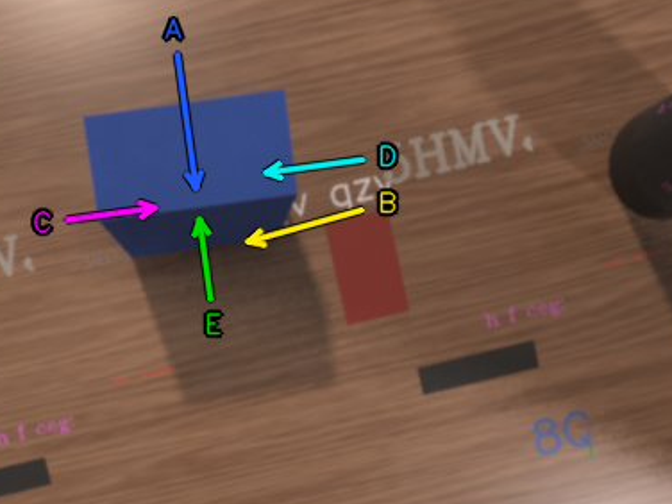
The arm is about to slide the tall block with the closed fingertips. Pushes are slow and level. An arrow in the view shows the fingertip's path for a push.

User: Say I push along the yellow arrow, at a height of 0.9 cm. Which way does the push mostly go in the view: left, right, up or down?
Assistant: left

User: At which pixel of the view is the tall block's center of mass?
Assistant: (196, 186)

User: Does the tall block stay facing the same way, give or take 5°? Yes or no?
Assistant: No
